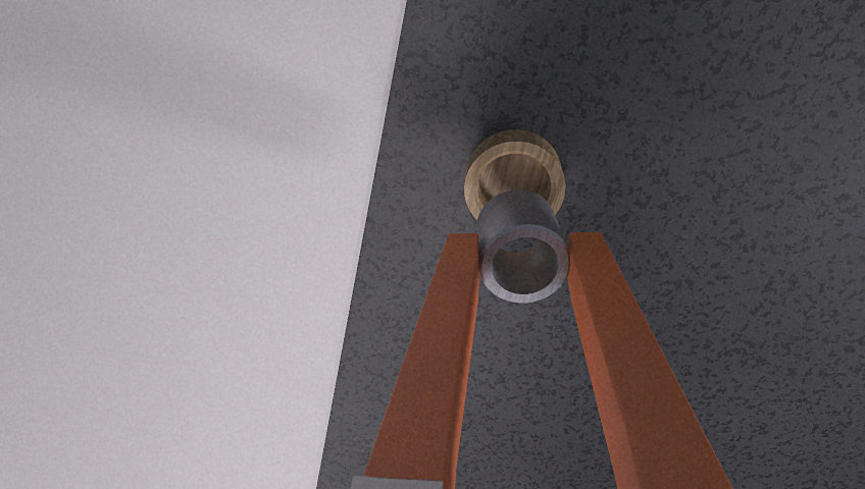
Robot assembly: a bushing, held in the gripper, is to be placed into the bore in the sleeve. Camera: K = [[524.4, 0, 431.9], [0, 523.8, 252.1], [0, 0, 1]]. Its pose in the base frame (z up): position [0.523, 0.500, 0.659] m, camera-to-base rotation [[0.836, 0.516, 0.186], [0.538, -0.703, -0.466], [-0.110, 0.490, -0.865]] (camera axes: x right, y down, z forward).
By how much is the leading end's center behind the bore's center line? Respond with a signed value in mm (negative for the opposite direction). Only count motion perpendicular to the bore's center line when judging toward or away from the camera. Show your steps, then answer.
Leading end at (516,226), bore at (514,190)
Gap along the axis ≈ 24.7 mm
Pushed straight in, it lands at (514,199)
Its miss has a component of 9.5 px away from the viewer
Scale that way ≈ 2.28 px/mm
Offset = 9.5 / 2.28 = 4.2 mm
So: 4.2
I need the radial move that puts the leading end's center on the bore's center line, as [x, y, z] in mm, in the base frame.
[-2.6, 3.3, 0.0]
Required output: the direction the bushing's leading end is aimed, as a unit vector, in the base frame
[-0.05, -0.05, -1.00]
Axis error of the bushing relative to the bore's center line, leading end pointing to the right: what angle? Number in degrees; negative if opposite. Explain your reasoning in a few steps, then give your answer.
Leading end at (516,226)
20 mm back along its center line: (521,252)
If it were straight, that would be at (517,253)
The difference has a component of 4.2 px to the right
At about 3.05 px/mm, that's 4.2 / 3.05 = 1.4 mm
Its back end leans asin(1.4 / 20) = 4° that way, so its leading end points to the left
So: -4
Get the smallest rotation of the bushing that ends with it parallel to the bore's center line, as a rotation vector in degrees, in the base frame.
[3, -3, 0]
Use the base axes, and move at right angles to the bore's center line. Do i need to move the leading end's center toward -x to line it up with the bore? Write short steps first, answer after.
Move to the right ≈ 0.1 mm, along [0.76, 0.65, 0.00]
Move away from the viewer ≈ -4.2 mm, along [0.65, -0.76, 0.00]
x: 0.1 × 0.76 + -4.2 × 0.65 = -2.7 mm
So: Yes
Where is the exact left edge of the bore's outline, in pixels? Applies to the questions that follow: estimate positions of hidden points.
(477,193)
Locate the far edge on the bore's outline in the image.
(516,222)
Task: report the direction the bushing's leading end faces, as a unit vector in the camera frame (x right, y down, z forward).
[0.04, -0.48, 0.88]
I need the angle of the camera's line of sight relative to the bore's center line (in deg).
23°
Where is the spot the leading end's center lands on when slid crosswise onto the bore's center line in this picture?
(515,216)
